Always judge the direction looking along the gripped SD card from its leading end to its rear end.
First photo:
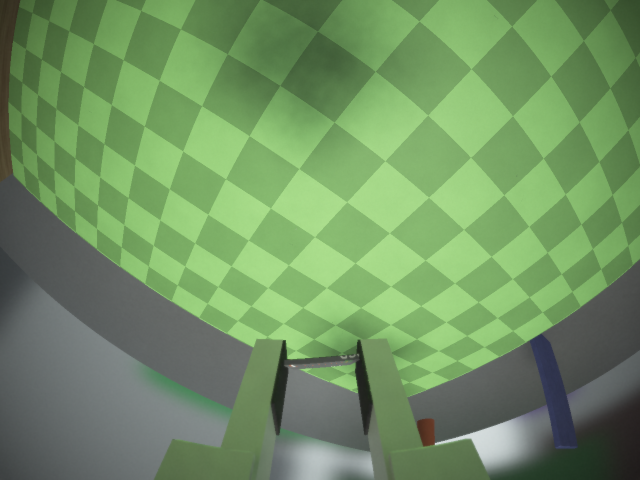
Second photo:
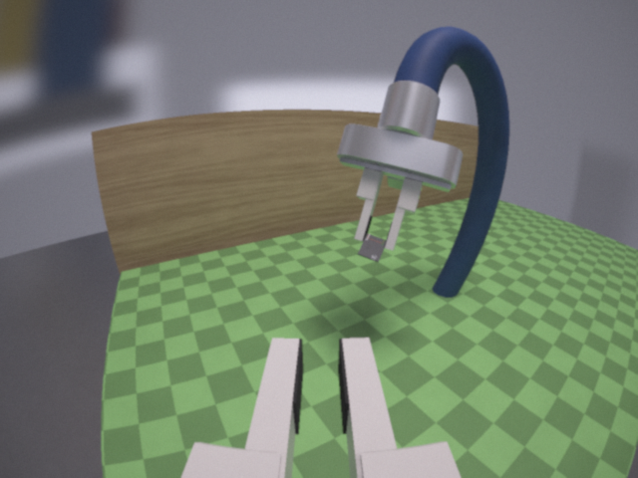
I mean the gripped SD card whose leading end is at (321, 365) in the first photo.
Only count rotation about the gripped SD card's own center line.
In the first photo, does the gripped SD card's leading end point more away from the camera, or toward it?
away

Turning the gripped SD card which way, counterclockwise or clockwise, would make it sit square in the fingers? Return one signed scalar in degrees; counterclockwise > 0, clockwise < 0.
5
